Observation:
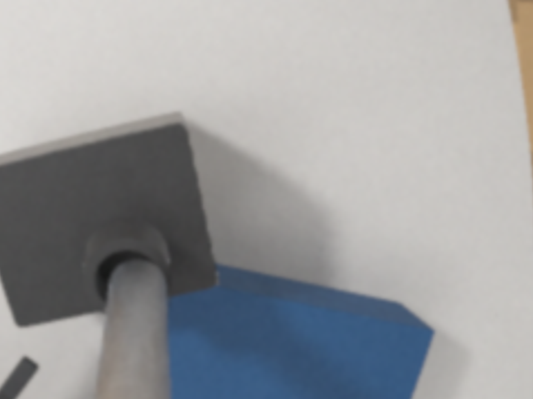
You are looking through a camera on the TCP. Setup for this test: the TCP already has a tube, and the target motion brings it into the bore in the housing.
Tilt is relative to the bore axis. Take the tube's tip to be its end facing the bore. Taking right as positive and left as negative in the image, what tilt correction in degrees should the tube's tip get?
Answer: -2°
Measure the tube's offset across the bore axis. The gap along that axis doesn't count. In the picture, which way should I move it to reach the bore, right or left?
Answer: left
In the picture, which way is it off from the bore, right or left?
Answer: right
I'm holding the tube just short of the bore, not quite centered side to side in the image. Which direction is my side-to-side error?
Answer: Rightward.
